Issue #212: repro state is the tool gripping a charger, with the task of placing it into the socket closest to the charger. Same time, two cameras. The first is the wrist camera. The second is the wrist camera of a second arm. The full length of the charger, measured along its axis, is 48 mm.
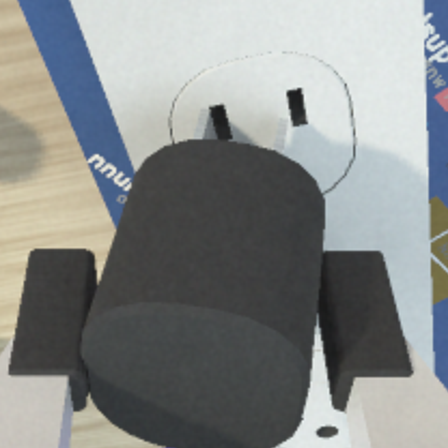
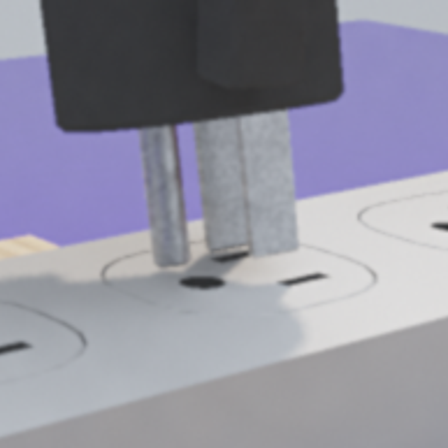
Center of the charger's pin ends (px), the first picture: x=241, y=151
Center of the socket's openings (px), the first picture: x=264, y=139
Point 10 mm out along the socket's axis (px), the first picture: x=268, y=177
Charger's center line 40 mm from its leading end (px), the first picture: x=202, y=340
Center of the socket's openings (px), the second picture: x=238, y=274
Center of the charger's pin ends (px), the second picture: x=215, y=257
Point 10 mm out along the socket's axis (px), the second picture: x=241, y=194
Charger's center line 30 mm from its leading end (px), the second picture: x=189, y=5
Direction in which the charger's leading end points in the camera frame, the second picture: [0.11, 0.94, 0.32]
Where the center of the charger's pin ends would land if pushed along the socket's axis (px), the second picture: x=215, y=267
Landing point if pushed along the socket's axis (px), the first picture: x=241, y=146

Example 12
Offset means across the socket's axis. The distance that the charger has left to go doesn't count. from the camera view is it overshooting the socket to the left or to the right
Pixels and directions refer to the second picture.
to the left

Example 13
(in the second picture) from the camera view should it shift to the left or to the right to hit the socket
to the right

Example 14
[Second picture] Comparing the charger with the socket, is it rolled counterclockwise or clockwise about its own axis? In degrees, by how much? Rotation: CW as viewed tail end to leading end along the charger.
Clockwise, 14.7°

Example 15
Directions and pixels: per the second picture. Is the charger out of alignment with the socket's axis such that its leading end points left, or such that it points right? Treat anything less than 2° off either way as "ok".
Right

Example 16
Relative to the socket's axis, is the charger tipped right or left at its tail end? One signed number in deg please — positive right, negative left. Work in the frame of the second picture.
-7.5

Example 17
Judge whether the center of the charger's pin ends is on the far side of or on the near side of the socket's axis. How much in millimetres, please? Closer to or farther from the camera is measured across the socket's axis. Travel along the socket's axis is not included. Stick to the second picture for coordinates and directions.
Far side, 2.8 mm

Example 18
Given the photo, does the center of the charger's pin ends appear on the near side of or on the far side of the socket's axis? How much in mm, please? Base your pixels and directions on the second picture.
Far side, 2.8 mm

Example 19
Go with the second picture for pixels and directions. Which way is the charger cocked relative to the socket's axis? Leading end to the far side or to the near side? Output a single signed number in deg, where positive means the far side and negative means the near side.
-8.3

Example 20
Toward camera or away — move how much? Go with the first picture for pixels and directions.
0.8 mm toward the camera.

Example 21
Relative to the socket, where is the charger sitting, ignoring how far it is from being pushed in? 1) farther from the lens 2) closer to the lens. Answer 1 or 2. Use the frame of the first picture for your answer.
1

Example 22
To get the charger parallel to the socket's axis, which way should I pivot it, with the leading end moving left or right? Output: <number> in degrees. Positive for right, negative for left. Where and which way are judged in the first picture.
-11.1

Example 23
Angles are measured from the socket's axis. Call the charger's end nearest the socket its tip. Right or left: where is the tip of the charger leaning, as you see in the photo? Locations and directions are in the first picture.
right
